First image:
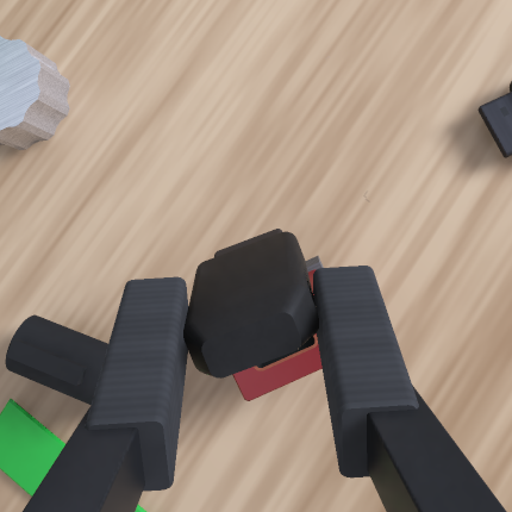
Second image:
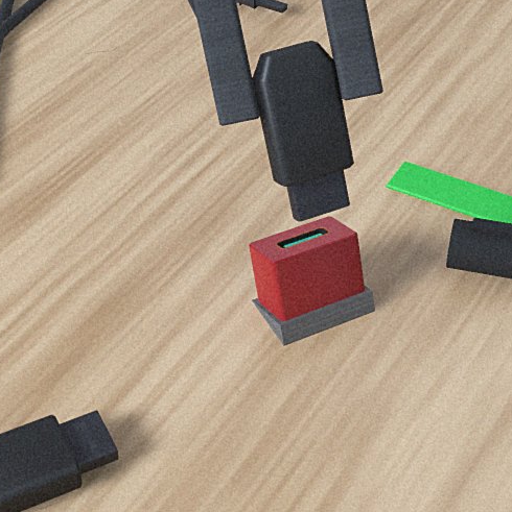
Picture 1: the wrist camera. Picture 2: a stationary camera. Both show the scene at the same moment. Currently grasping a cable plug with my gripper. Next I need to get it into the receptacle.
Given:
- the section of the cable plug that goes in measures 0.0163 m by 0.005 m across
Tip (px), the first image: [250, 249]
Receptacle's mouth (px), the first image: [283, 347]
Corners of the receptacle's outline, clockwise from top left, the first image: [249, 351], [308, 324], [316, 343], [258, 369]
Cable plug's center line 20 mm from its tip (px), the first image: [251, 282]
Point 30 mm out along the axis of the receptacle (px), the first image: [283, 403]
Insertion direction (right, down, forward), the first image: [0.03, -0.04, 1.00]
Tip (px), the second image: [321, 211]
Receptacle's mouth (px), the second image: [302, 238]
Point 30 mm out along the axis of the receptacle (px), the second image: [288, 148]
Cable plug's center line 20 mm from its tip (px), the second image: [308, 144]
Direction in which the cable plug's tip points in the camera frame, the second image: [0.18, 0.93, 0.32]
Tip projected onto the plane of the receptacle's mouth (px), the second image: [331, 278]
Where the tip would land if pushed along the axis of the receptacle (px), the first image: [254, 228]
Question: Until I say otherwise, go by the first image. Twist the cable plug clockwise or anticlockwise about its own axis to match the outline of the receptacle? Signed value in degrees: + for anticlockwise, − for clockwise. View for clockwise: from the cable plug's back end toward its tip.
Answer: 4
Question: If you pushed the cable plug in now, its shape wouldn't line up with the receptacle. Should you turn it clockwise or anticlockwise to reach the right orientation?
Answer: Turn it anticlockwise.
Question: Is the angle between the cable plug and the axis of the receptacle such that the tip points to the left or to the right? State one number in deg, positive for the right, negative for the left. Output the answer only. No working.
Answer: -3
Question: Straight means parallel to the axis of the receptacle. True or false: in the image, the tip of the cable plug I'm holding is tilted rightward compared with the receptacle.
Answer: False
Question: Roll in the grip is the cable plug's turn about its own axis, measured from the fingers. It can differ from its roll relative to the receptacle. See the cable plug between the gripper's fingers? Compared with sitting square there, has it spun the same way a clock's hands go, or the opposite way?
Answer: It has spun the opposite way to a clock's hands, by 18°.
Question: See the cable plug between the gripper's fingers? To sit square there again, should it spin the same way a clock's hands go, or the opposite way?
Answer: It should spin the same way as a clock's hands, by 18°.
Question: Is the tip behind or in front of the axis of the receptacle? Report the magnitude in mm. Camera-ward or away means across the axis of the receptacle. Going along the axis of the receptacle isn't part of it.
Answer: In front, 30.3 mm
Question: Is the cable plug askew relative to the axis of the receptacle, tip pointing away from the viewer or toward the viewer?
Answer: Toward
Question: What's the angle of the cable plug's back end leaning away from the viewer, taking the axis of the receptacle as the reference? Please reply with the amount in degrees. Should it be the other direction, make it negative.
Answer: 4
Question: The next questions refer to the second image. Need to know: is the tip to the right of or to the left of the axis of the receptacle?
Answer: Right
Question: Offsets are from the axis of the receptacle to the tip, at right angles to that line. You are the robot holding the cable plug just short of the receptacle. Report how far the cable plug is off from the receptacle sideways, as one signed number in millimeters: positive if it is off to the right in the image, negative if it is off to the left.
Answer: +6.7 mm
